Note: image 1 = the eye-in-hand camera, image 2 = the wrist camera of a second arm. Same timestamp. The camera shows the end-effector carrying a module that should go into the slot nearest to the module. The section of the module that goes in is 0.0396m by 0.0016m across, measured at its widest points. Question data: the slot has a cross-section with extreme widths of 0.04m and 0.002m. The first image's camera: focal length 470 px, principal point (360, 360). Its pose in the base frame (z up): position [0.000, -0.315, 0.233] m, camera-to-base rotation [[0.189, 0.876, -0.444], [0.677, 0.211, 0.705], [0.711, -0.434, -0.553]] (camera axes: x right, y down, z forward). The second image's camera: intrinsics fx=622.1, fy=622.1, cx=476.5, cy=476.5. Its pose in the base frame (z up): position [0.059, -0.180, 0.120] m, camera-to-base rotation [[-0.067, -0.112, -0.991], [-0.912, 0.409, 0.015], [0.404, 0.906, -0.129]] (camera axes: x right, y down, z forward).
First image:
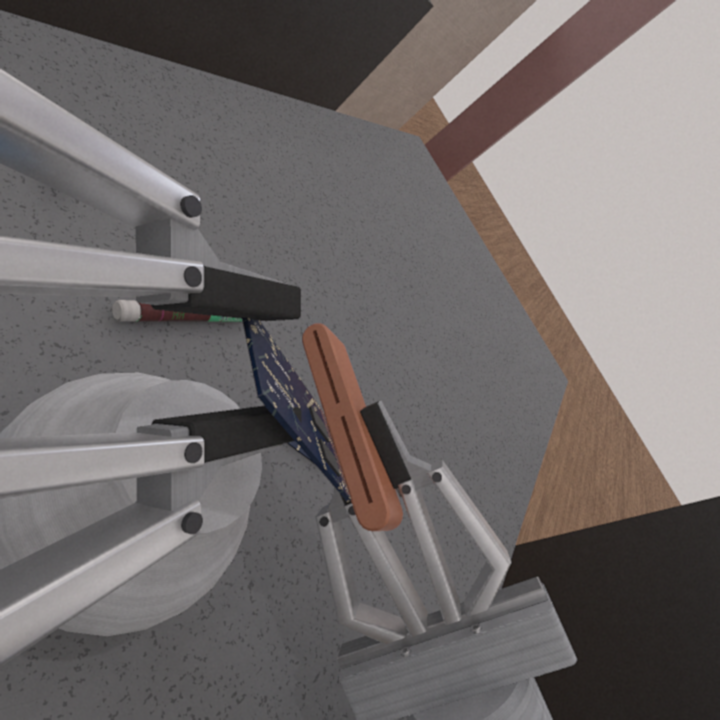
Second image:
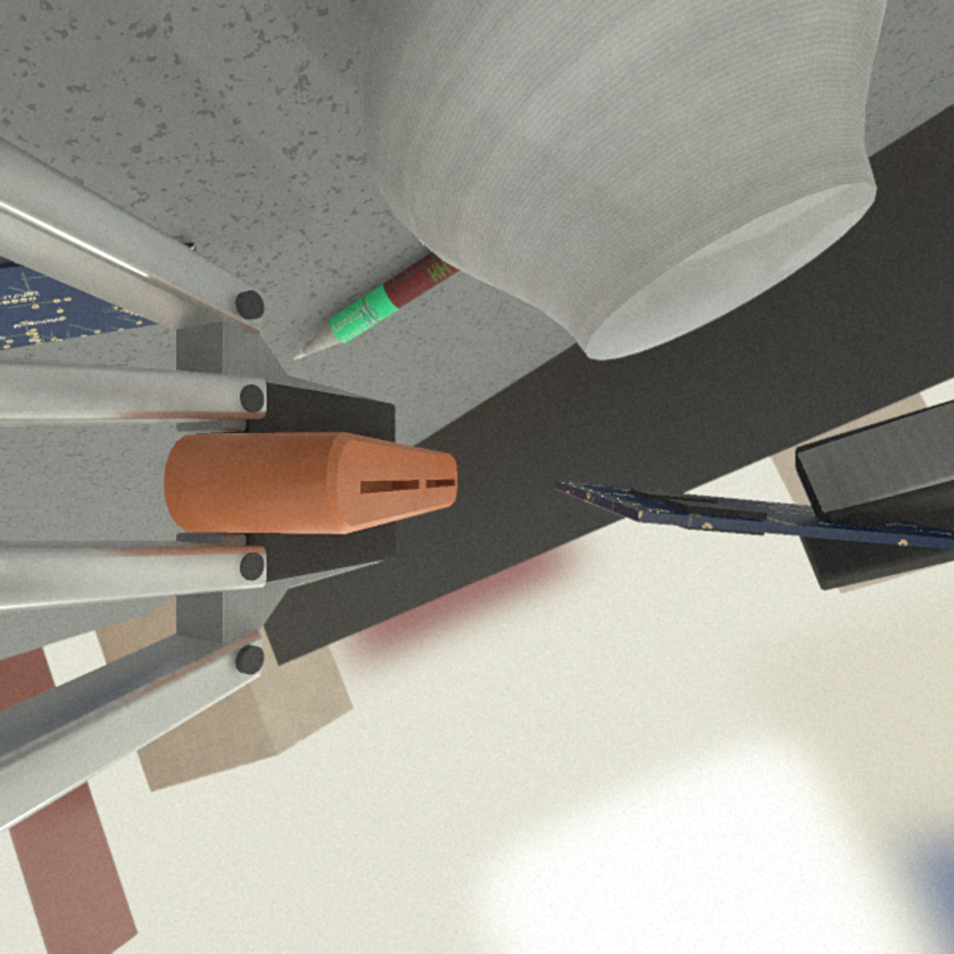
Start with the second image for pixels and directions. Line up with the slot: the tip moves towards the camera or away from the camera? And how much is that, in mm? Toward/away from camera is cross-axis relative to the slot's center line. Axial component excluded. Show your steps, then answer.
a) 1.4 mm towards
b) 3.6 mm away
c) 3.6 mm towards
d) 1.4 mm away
The second image: tip at (588, 497), slot at (394, 485)
The first image: tip at (334, 453), slot at (356, 457)
Let g be the gap along the axis, d the offset away from the second image's camera, and s the offset downward in the second image
s ≈ 2.1 mm
In the second image it looks 32.7 mm out along the axis: 0.97 g + 0.26 d = 32.7
In the first image it looks 1.4 mm across the axis (down is positive): -0.76 d - 0.65 s = 1.4
Solving: g = 34.7 mm, d = -3.6 mm
=> b

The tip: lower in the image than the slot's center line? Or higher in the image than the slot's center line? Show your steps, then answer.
Tip at (588, 497), slot at (394, 485)
Gap along the axis ≈ 34.9 mm
Pushed straight in, it lands at (389, 497)
Its miss has a component of 11.4 px down in the image
Scale that way ≈ 5.52 px/mm
Offset = 11.4 / 5.52 = 2.1 mm
=> lower

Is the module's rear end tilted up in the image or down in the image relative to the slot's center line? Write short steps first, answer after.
Tip at (588, 497)
50 mm back along its center line: (843, 521)
If it were straight, that would be at (904, 499)
The difference has a component of 24.6 px down in the image
At about 5.8 px/mm, that's 24.6 / 5.8 = 4.2 mm
Its rear end leans asin(4.2 / 50) = 5° that way, so its tip points up in the image
=> down

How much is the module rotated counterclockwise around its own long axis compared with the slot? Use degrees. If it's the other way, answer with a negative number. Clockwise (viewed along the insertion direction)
5

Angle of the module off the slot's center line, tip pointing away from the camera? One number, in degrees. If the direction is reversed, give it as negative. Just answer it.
-18

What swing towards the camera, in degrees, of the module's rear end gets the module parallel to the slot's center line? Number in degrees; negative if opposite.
18

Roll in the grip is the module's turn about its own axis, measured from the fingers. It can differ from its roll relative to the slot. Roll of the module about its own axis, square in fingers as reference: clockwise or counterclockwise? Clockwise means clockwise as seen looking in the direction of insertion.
counterclockwise
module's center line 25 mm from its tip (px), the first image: (307, 418)
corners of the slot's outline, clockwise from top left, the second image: (360, 480), (419, 479), (419, 489), (360, 494)
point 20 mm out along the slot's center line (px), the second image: (503, 485)
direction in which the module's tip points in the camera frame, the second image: [-0.98, -0.09, -0.18]
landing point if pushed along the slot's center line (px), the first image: (362, 464)

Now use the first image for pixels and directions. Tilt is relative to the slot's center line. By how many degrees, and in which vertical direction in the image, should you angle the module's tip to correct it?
17° up

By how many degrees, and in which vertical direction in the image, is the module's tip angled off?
17° down
